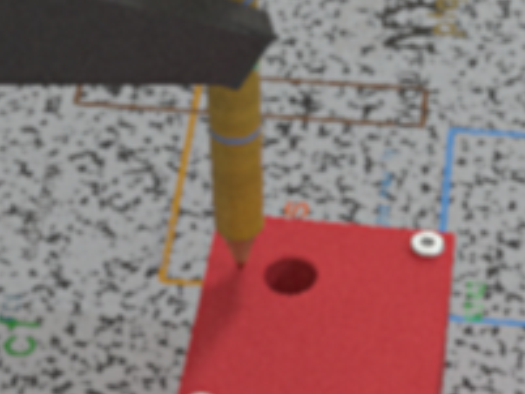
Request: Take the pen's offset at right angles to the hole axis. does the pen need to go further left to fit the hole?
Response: no
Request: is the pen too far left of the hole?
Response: yes
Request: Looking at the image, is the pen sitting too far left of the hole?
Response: Yes
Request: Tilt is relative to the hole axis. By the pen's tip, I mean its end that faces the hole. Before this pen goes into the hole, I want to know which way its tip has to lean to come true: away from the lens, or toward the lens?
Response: Toward the lens
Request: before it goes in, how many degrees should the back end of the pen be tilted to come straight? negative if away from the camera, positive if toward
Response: -3°
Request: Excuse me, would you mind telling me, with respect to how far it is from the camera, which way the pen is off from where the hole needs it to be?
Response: Too far from the camera
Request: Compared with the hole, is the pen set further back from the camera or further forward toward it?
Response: Further back
